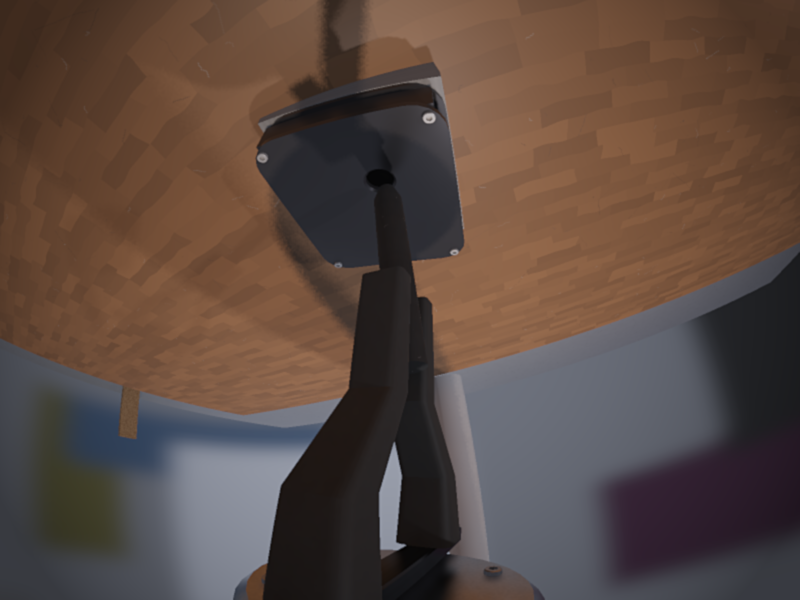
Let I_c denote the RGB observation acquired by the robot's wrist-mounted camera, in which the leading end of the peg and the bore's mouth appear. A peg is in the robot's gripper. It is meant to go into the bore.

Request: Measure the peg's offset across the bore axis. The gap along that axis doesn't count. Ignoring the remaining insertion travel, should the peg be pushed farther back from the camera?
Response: Yes.

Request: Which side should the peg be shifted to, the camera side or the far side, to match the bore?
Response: The far side, 1.6 mm.

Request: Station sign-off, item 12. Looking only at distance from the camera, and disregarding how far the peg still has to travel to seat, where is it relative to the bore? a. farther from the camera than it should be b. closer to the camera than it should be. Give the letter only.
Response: b

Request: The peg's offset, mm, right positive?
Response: 2.8 mm

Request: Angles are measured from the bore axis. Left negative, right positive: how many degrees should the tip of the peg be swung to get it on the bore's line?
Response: 7°

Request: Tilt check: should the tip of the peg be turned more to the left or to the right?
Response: right

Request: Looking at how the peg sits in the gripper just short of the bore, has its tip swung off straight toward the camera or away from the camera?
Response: Its tip has swung 5° away from the camera.

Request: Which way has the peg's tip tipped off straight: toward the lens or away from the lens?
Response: Away from the lens, by 5°.
